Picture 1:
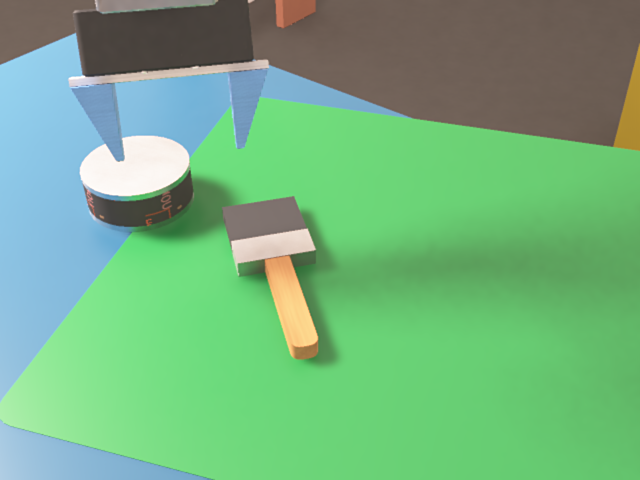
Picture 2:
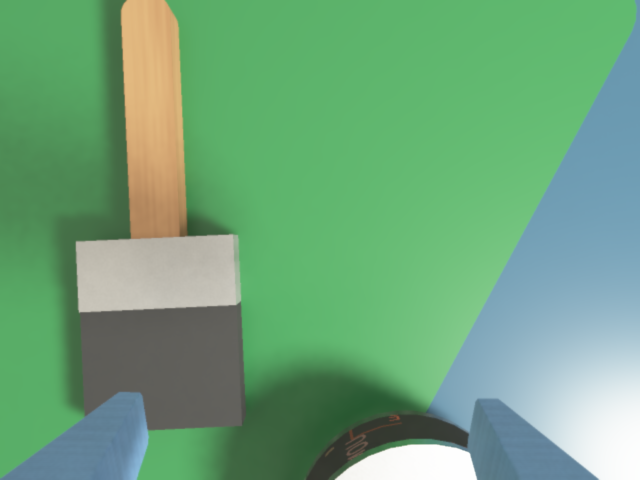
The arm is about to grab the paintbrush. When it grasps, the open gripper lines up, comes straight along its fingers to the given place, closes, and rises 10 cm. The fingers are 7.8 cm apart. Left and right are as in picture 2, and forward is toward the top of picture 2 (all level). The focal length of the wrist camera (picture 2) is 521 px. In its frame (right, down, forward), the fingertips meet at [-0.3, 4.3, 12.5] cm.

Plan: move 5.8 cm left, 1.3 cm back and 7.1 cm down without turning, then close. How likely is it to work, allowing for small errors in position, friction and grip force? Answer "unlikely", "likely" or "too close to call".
likely
